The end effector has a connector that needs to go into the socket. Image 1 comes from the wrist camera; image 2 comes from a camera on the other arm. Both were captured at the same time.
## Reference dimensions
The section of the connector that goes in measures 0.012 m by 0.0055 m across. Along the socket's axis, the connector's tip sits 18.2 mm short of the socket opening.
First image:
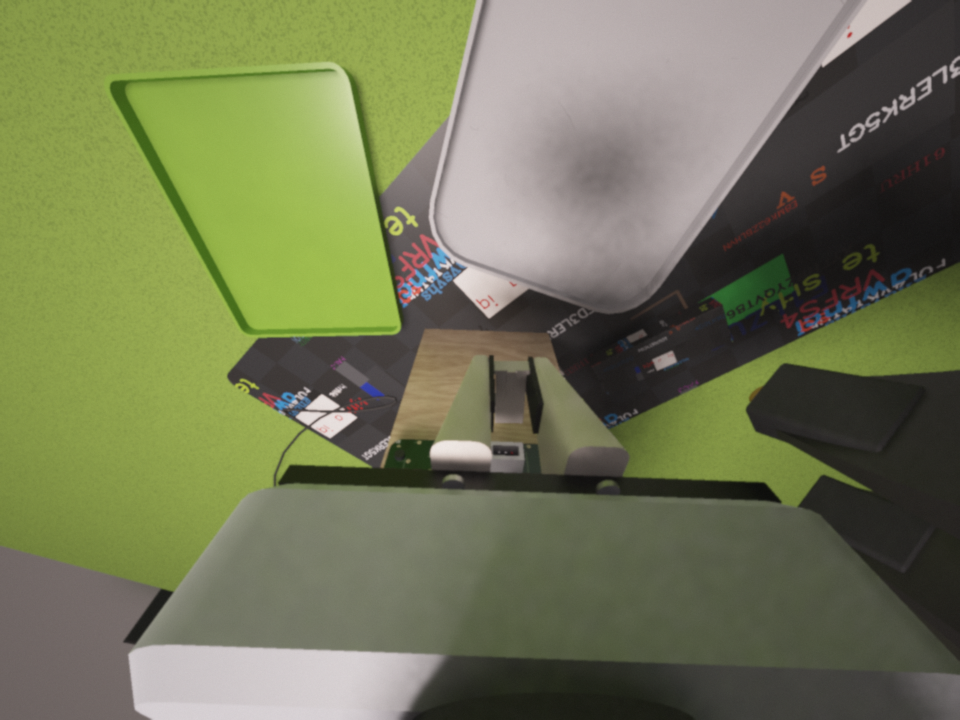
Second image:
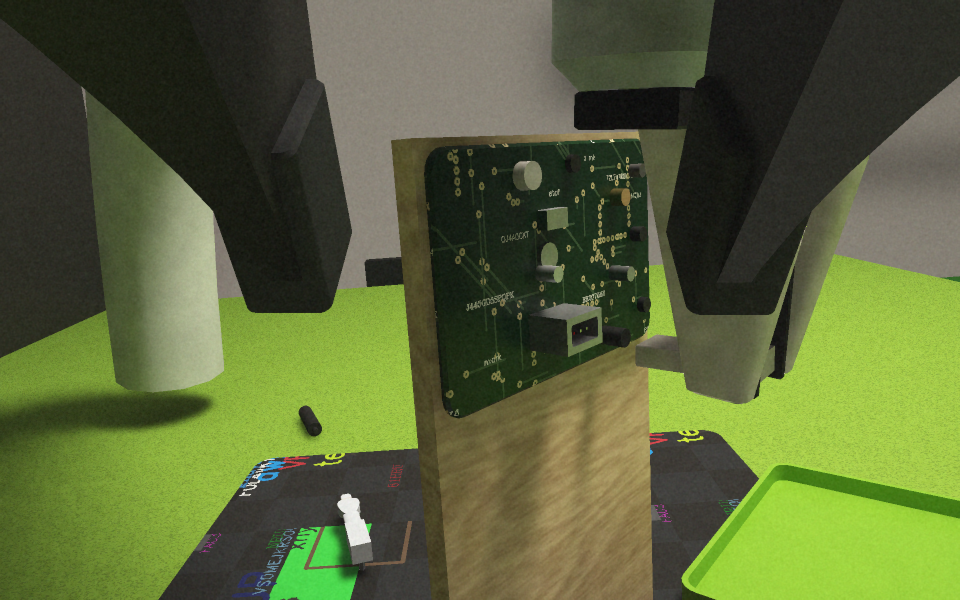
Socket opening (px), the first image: (505, 450)
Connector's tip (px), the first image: (508, 419)
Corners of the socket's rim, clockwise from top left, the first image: (492, 444), (518, 445), (519, 456), (492, 455)
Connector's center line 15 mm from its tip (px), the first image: (509, 393)
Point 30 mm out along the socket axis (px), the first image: (511, 403)
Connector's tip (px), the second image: (646, 349)
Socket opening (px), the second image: (585, 331)
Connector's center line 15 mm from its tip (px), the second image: (703, 357)
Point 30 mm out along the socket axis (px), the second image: (689, 346)
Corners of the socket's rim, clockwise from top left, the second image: (571, 325), (597, 316), (598, 336), (572, 347)
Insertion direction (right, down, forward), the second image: [-0.74, -0.08, 0.67]
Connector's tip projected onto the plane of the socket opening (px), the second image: (585, 340)
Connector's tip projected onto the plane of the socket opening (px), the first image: (505, 445)
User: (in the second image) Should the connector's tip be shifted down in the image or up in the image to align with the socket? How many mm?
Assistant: 2 mm up
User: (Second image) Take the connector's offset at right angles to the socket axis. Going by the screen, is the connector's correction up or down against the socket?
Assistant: The correction is up on the screen.
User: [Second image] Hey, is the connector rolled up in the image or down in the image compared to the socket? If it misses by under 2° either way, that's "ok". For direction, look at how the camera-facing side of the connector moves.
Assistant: ok
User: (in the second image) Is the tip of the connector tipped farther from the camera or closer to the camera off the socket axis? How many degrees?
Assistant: 3° closer
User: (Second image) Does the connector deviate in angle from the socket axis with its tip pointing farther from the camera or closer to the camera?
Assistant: Closer
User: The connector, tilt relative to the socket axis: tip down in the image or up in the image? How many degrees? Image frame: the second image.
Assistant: 1° down
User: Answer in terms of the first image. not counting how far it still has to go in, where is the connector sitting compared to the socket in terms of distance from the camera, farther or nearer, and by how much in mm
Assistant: farther, 3 mm
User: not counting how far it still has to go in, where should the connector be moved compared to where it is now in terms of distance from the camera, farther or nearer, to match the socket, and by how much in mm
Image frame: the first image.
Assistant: nearer, 3 mm
